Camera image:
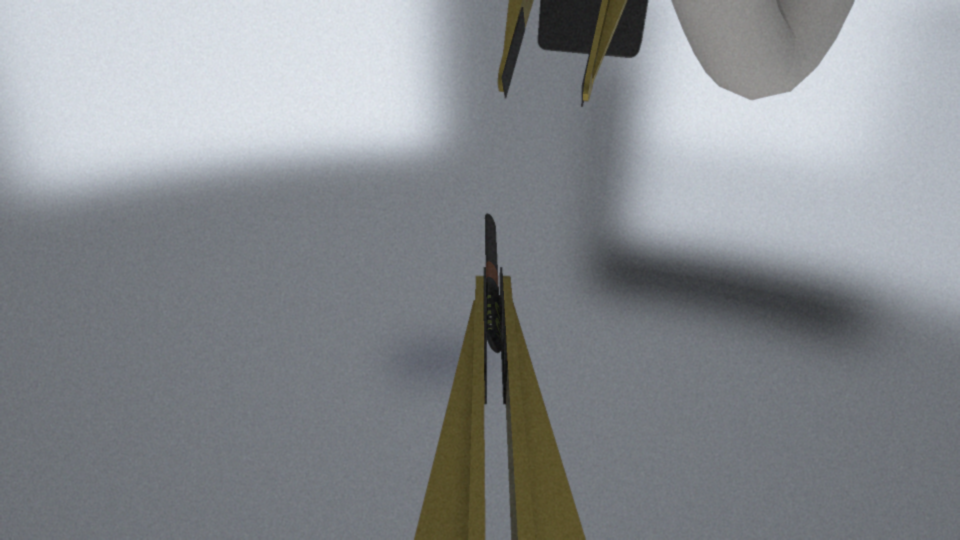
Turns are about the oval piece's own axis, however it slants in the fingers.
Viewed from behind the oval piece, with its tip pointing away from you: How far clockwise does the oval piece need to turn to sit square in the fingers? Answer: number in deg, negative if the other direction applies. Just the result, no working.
18

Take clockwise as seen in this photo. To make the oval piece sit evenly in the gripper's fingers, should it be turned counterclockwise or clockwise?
Clockwise

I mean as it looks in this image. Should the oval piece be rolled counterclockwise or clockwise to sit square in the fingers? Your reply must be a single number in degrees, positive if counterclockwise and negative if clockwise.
-18

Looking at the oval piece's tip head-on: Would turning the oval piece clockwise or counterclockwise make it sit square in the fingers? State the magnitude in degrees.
Counterclockwise, 18 degrees
